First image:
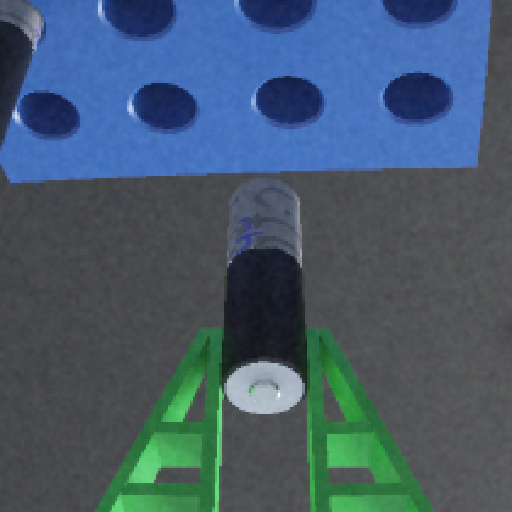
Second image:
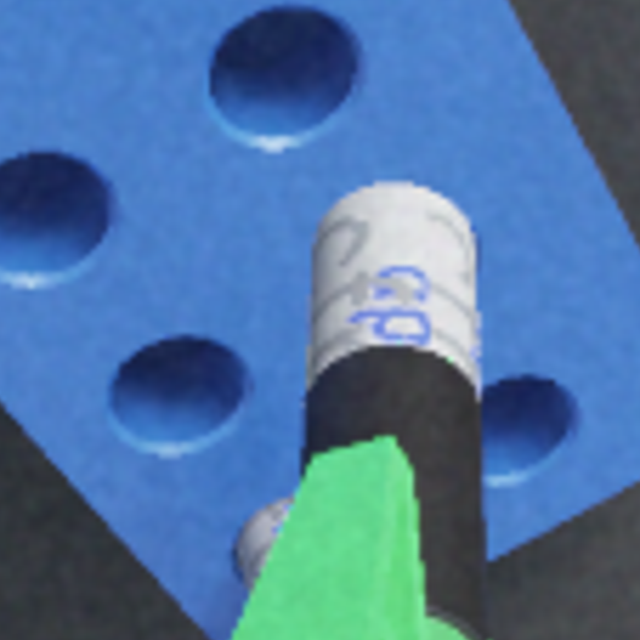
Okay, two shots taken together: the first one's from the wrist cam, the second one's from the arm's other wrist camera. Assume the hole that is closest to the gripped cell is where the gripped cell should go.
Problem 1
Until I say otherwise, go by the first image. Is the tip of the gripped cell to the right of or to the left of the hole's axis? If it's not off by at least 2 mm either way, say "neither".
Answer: Left
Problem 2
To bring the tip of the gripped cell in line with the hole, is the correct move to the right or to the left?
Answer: Right
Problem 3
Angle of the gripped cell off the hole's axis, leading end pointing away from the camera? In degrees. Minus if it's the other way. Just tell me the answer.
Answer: 14
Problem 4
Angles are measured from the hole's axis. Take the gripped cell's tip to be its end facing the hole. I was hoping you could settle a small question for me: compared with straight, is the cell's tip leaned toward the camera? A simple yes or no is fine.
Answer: No
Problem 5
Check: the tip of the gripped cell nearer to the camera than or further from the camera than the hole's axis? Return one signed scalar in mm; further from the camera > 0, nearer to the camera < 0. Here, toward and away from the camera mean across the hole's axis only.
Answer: 3.3
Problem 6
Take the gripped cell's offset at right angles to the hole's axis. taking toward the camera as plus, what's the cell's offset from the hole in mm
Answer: -3.3 mm
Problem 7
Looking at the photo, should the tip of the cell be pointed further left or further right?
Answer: It should be pointed further right.
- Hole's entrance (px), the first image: (288, 103)
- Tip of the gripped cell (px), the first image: (264, 205)
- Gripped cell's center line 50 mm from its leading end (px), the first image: (264, 389)
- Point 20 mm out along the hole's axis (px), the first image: (284, 170)
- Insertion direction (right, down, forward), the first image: [0.06, -0.83, 0.55]
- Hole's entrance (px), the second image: (284, 77)
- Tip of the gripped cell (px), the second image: (393, 246)
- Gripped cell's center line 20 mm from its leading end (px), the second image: (392, 395)
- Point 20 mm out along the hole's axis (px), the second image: (328, 187)
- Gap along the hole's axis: 27.1 mm
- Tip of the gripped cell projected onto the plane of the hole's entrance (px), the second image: (327, 92)
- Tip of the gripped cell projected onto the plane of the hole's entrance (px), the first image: (271, 112)
